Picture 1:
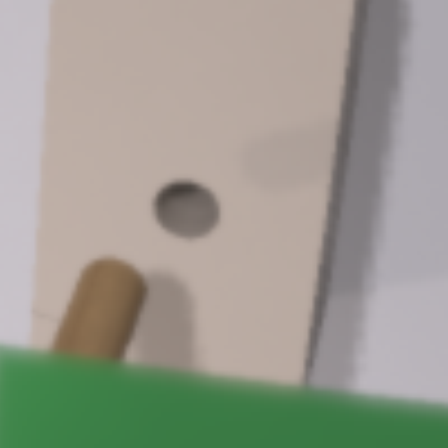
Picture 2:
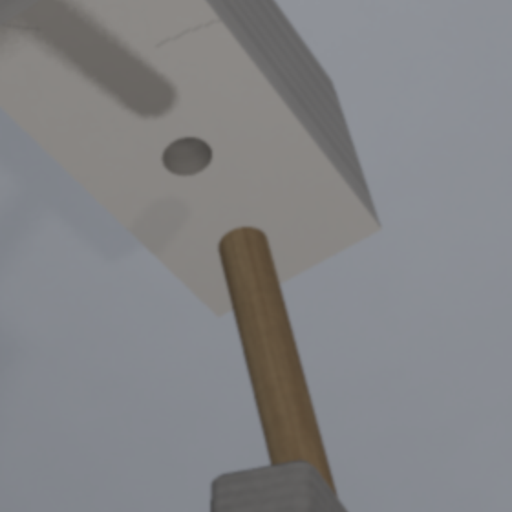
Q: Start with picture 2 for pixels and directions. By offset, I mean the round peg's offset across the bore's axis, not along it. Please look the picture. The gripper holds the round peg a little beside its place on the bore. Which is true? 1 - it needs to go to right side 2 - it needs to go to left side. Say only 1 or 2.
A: 2
